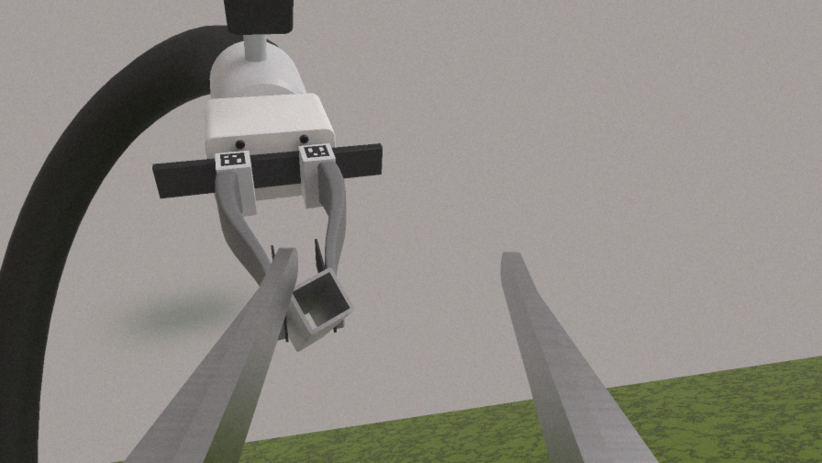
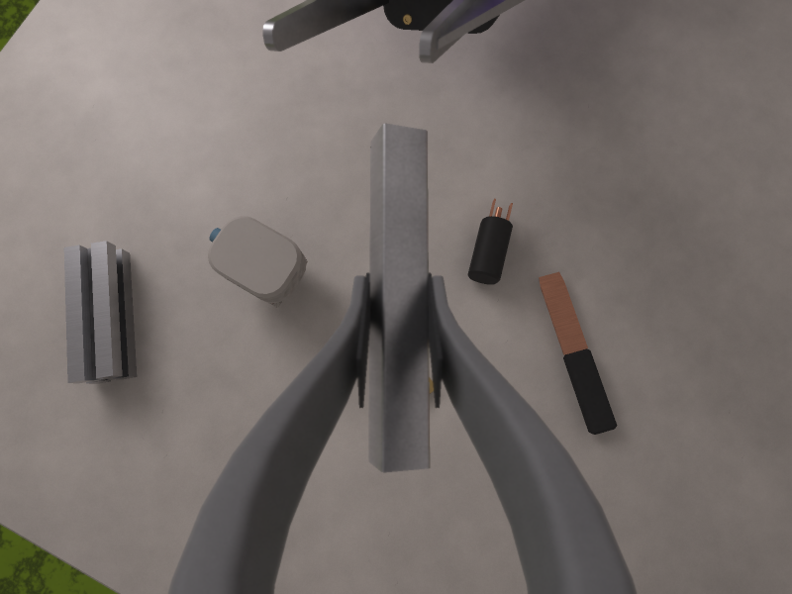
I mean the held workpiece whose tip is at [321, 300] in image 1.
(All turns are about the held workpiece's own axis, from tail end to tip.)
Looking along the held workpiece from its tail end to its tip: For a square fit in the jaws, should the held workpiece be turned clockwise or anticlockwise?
anticlockwise
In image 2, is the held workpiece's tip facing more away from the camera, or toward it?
away
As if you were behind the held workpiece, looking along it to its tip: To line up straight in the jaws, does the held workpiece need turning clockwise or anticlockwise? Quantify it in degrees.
20 degrees anticlockwise
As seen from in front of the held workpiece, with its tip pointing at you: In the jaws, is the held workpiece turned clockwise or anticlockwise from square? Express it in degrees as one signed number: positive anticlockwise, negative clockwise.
20
